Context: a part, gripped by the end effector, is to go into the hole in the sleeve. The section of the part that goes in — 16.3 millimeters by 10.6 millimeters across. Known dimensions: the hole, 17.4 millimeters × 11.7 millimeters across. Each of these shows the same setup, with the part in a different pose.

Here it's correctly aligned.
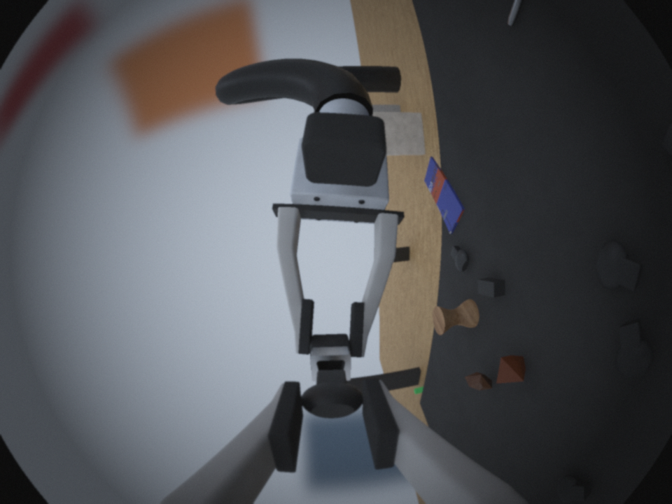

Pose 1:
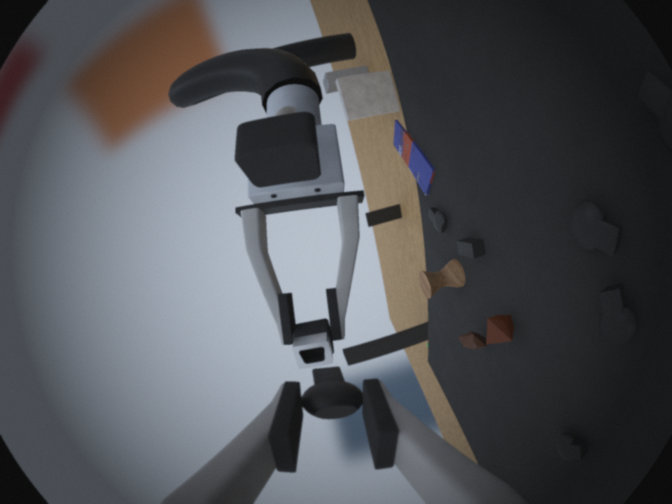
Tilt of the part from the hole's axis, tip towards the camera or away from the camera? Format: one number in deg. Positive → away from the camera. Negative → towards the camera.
1.7
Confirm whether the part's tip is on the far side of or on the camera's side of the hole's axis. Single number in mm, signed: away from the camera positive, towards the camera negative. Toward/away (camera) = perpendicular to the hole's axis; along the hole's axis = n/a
-4
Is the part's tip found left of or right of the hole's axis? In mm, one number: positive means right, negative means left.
8
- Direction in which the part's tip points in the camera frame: [-0.17, -0.10, 0.98]

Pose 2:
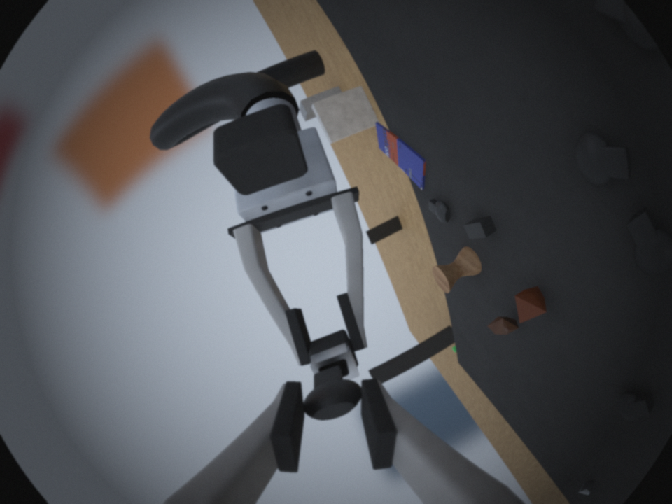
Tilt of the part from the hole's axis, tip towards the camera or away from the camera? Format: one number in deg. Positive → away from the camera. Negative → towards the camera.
-1.6
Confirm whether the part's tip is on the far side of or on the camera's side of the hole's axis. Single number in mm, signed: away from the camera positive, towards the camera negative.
1
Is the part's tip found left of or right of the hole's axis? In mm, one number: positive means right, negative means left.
-3
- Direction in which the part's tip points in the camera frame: [-0.08, -0.04, 1.00]

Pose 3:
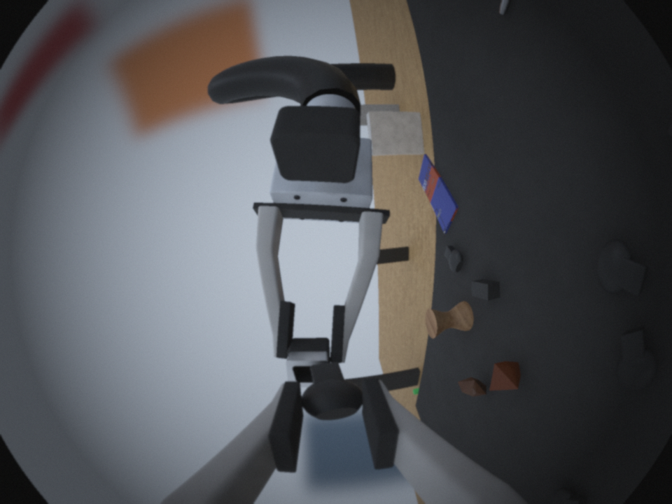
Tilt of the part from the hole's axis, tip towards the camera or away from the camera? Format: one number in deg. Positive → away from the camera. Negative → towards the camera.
-13.3
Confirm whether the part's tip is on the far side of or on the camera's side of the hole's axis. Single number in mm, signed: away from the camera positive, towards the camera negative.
-7
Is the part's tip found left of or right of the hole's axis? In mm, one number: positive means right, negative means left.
10
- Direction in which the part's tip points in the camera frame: [-0.21, -0.25, 0.95]

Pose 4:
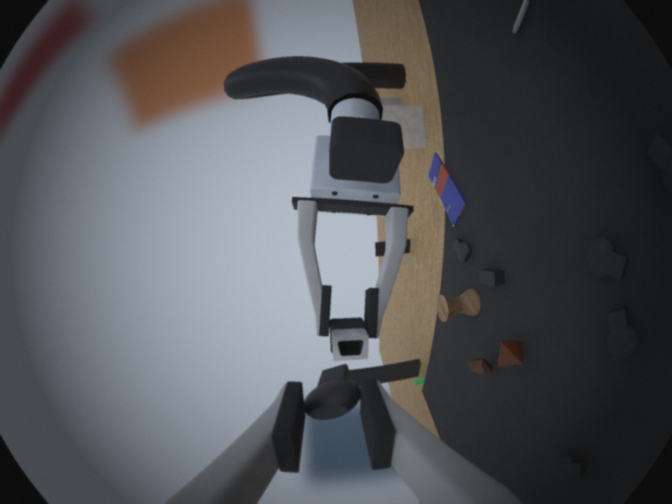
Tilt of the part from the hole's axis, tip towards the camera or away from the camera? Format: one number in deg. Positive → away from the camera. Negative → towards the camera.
-4.4
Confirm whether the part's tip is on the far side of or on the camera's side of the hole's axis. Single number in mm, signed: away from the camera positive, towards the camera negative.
1
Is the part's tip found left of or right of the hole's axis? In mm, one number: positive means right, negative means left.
-10
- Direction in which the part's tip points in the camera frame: [0.14, -0.14, 0.98]
